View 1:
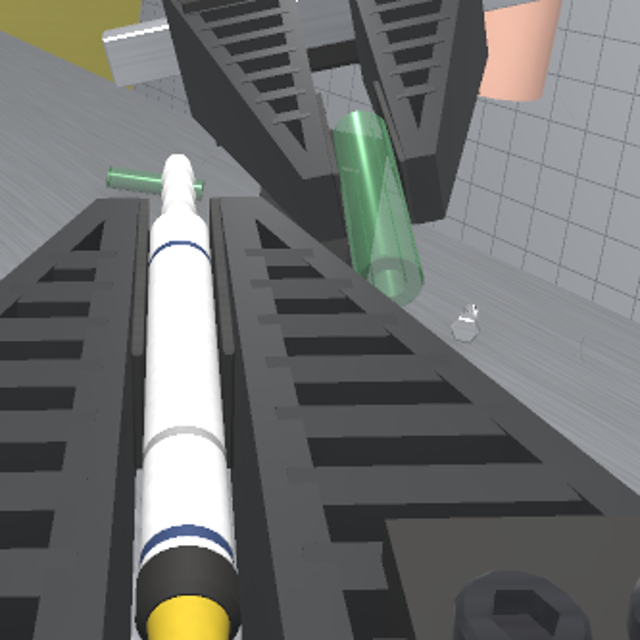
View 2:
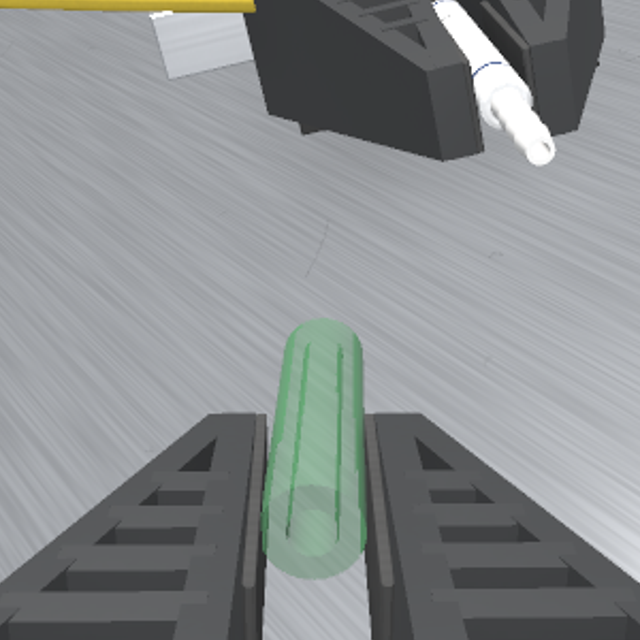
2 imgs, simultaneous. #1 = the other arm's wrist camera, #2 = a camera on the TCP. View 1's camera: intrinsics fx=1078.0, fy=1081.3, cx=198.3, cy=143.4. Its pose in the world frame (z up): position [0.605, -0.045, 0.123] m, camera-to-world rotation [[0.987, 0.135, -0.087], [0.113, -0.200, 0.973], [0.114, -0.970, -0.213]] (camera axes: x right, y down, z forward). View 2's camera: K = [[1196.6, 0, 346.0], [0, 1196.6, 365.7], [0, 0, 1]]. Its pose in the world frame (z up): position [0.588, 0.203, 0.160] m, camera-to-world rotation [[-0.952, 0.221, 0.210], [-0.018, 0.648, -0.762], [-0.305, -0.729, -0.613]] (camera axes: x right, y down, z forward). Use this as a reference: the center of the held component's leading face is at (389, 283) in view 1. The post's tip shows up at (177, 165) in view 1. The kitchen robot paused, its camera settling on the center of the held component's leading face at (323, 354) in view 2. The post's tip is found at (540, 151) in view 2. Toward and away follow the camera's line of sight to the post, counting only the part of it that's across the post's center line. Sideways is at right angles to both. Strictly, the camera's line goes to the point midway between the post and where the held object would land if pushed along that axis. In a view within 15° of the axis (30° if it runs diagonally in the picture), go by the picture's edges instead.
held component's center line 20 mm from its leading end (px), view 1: (374, 203)
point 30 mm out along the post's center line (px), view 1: (175, 85)
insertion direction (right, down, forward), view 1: [0.03, 0.39, -0.92]
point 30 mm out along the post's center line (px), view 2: (617, 255)
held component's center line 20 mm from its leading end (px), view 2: (319, 426)
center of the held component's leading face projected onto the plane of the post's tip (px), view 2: (323, 351)
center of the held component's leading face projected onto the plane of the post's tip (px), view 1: (391, 286)
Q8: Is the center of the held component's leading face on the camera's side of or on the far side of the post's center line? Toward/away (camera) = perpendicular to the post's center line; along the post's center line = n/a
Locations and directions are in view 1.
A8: far side
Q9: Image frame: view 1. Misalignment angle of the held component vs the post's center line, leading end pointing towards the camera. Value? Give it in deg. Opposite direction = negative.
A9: -6
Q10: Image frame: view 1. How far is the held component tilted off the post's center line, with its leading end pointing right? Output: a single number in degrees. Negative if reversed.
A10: -5
